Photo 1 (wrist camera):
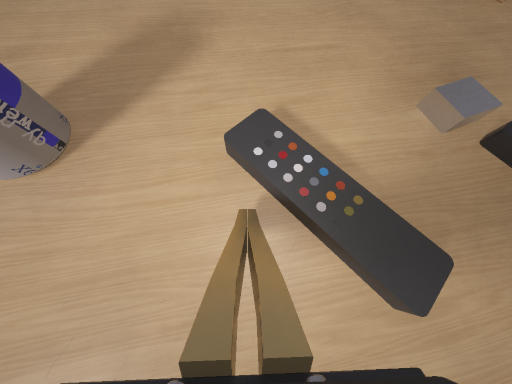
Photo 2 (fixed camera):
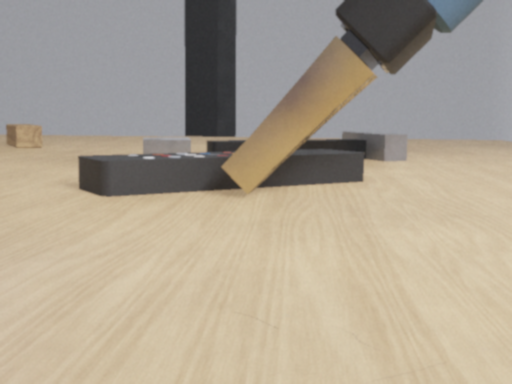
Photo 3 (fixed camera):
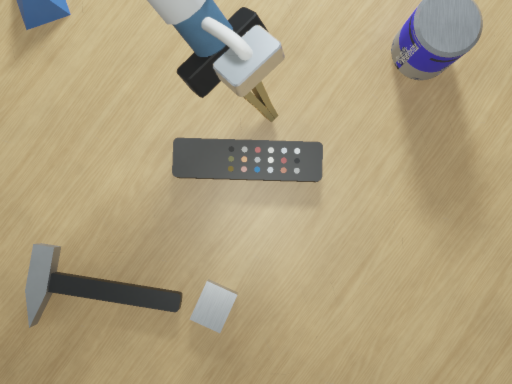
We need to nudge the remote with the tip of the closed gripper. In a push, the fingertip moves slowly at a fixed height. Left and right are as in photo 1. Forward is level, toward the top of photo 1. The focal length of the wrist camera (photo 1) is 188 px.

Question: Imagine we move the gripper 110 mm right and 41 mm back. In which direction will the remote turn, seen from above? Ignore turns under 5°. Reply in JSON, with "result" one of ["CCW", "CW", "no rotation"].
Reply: {"result": "CCW"}

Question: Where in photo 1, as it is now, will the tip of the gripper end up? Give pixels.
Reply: (408, 283)

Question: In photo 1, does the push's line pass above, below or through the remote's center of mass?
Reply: Below it
